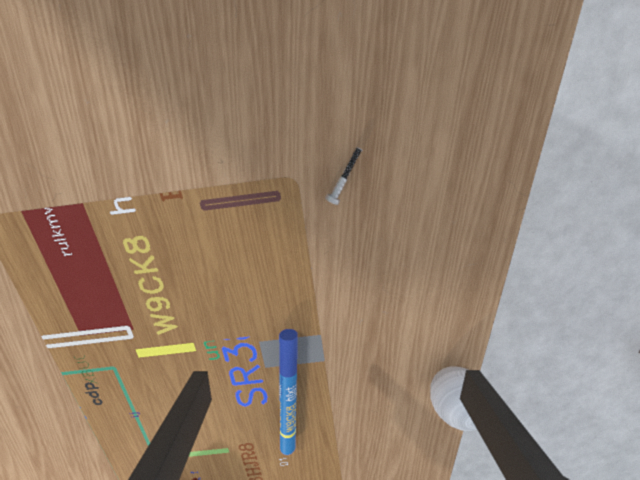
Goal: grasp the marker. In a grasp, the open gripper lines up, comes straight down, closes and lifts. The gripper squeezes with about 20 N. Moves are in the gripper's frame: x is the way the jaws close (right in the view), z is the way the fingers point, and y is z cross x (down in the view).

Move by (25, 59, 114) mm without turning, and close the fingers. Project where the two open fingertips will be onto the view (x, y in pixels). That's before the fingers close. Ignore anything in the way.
(292, 332) and (415, 331)

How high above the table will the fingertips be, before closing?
5 mm

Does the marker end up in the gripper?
No.

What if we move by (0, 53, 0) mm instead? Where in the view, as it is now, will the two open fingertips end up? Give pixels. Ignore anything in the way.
(222, 469) and (443, 467)

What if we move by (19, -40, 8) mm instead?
(251, 293) and (513, 294)

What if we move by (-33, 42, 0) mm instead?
(151, 455) and (380, 453)
